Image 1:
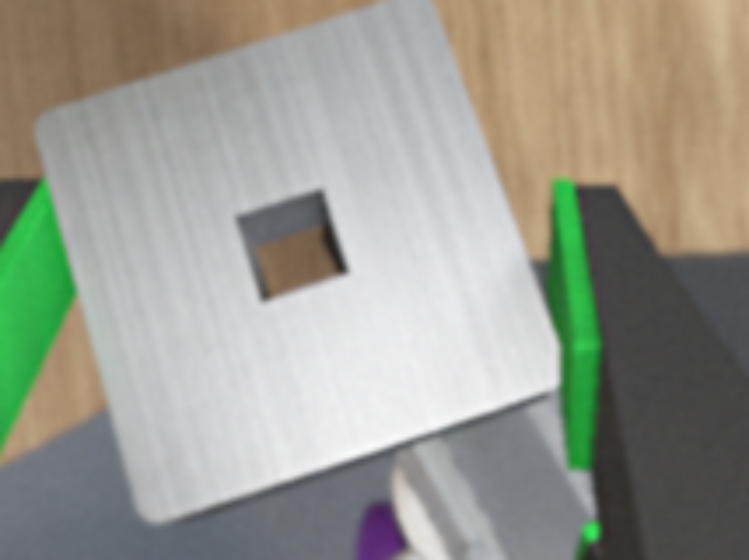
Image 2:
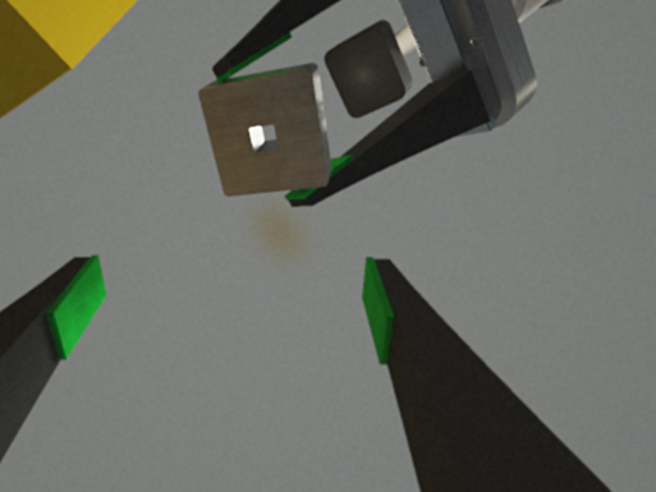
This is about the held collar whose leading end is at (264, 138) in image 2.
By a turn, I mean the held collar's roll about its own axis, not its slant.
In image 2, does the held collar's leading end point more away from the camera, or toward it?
toward
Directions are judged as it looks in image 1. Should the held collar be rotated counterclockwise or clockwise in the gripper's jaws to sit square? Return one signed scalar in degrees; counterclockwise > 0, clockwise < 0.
-19
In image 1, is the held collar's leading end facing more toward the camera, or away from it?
away
